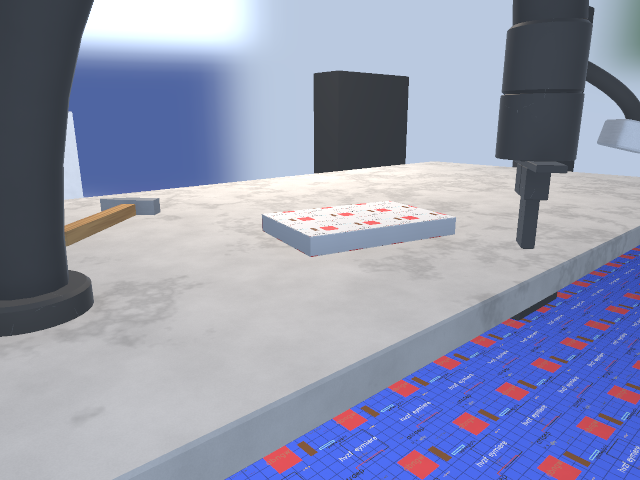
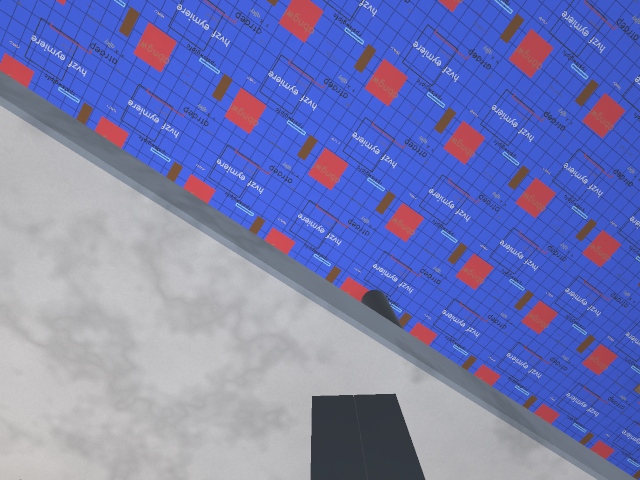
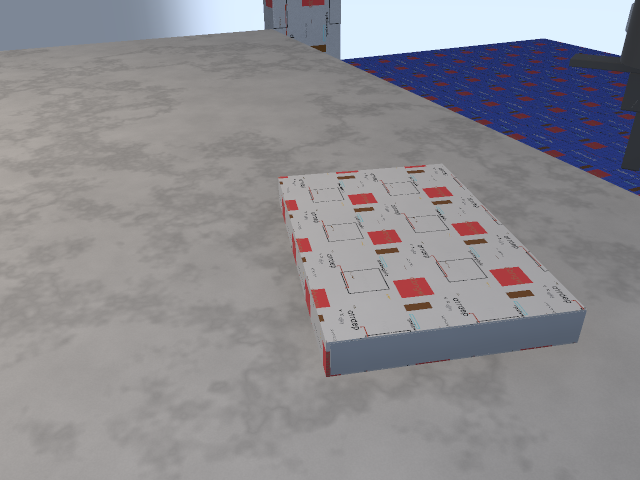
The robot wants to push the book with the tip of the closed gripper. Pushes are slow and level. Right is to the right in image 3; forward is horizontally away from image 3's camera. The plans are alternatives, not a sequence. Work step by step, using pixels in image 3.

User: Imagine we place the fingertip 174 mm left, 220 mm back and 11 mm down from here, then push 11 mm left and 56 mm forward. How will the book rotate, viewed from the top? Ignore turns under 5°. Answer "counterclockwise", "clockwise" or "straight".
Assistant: Center of mass: (398, 243)
Path: (492, 380) to (444, 307)
The line of the push goes through the center of mass.
That leaves almost no lever to turn it.
Answer: straight

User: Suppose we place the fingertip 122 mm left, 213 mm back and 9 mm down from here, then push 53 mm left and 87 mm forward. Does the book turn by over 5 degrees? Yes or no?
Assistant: Center of mass: (398, 243)
Path: (600, 365) to (450, 266)
Looking along the push, its line passes 2 mm right of the center of mass.
That leaves almost no lever to turn it.
Answer: No

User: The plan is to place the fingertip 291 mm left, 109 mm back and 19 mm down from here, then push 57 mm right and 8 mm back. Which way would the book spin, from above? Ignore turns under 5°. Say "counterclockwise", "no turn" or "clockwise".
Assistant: Center of mass: (398, 243)
Path: (262, 267) to (351, 273)
Looking along the push, its line passes 34 mm right of the center of mass.
Pushing on the right turns it counterclockwise.
Answer: counterclockwise

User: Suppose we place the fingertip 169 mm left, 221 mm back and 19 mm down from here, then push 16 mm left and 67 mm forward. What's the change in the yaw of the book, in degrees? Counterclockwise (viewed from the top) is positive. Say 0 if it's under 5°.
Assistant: Center of mass: (398, 243)
Path: (502, 394) to (441, 307)
Looking along the push, its line passes 1 mm right of the center of mass.
That leaves almost no lever to turn it.
Answer: 0
